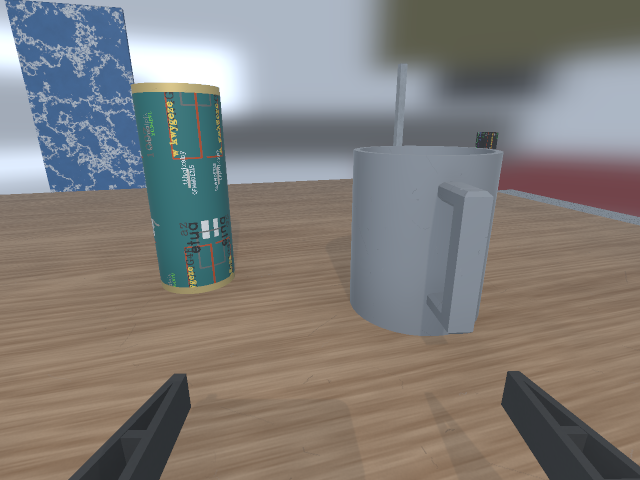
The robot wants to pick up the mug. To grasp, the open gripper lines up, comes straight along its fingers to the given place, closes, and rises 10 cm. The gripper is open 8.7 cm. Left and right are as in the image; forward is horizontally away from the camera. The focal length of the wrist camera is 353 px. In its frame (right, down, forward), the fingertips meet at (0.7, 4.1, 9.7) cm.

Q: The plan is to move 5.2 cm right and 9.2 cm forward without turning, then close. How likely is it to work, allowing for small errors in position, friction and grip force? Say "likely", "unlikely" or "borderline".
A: likely
